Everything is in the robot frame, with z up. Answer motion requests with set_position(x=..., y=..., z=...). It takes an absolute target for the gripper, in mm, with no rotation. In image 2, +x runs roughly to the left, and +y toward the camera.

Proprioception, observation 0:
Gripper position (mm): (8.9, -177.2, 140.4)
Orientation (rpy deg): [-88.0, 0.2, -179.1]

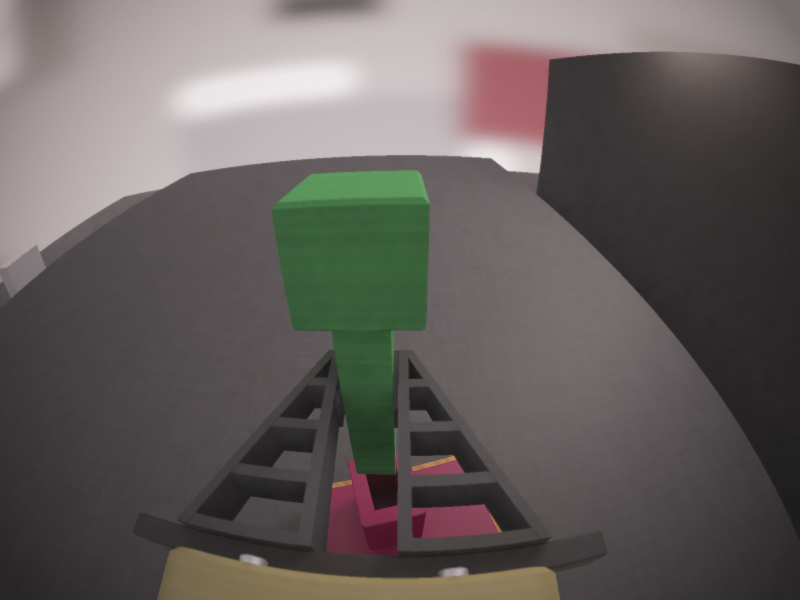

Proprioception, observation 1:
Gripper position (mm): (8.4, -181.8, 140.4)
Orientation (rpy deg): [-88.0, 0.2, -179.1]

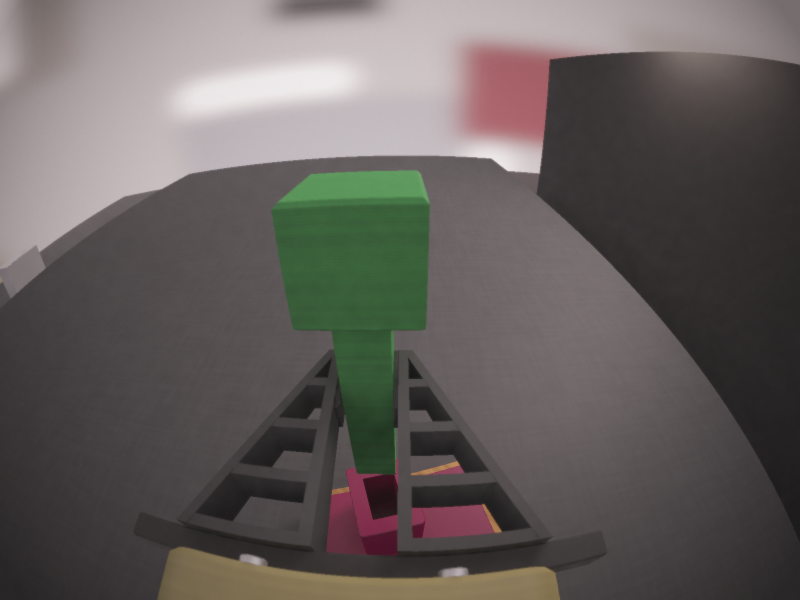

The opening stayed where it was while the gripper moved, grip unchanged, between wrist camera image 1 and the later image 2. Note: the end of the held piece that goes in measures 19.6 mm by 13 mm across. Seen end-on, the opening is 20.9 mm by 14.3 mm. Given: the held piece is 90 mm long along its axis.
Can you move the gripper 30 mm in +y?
set_position(x=8.4, y=-151.8, z=140.4)
